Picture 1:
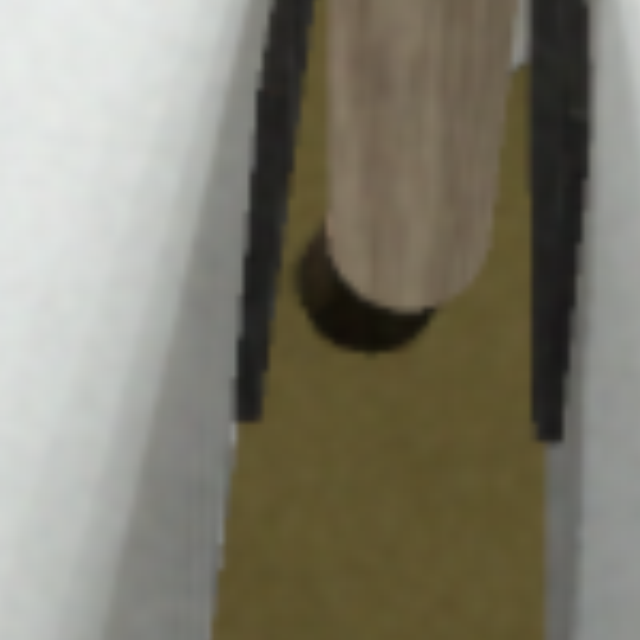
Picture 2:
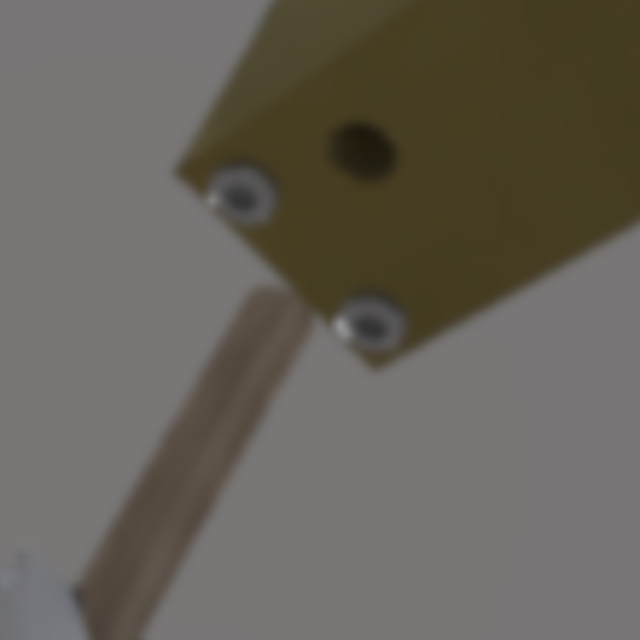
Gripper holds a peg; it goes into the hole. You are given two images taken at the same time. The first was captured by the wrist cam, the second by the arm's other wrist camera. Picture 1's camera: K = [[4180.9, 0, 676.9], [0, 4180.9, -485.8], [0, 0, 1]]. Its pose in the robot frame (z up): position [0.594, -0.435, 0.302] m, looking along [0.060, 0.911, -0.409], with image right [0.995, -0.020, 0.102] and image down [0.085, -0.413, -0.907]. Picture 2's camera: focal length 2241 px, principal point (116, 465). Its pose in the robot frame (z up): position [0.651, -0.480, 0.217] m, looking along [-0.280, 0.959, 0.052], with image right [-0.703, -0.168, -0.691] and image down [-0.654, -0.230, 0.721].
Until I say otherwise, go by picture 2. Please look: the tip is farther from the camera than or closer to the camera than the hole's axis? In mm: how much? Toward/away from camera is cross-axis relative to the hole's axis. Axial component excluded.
2.6 mm closer
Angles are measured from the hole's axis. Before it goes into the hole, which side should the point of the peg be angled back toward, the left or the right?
It should be angled back toward the left.
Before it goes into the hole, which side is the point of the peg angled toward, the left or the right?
It's angled toward the right.
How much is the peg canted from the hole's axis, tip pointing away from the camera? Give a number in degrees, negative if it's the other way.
-8.2
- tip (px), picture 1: (409, 231)
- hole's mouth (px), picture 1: (371, 278)
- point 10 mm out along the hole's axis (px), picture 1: (374, 243)
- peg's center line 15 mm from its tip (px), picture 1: (417, 101)
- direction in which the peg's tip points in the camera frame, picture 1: [-0.08, 0.47, 0.88]
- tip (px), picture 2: (279, 313)
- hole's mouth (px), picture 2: (361, 153)
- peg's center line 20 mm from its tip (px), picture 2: (181, 483)
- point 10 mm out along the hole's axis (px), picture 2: (330, 216)
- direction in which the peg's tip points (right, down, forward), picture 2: [0.43, -0.72, 0.54]
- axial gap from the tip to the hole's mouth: 27.1 mm
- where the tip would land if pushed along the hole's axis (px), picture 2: (369, 133)
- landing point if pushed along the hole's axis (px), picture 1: (394, 330)
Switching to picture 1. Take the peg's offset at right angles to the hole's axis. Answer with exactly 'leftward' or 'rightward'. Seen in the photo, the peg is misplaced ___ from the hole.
rightward
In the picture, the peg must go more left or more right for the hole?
More left
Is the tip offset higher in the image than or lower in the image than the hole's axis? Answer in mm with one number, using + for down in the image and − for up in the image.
+2.3
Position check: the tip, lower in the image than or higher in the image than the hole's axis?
lower
